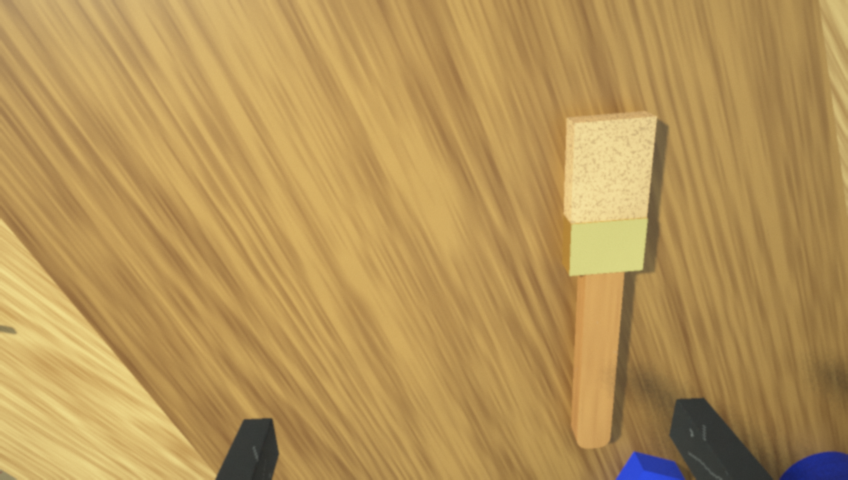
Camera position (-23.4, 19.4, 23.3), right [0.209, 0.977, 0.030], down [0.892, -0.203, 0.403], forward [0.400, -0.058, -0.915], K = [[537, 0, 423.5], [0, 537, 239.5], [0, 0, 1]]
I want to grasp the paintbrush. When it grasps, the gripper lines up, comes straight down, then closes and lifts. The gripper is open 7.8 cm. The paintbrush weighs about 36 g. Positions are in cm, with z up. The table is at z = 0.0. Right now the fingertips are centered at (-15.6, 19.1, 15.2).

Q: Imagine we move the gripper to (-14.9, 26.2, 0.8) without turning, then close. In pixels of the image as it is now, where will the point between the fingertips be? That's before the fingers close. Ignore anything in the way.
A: (598, 174)

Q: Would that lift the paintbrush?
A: Yes.
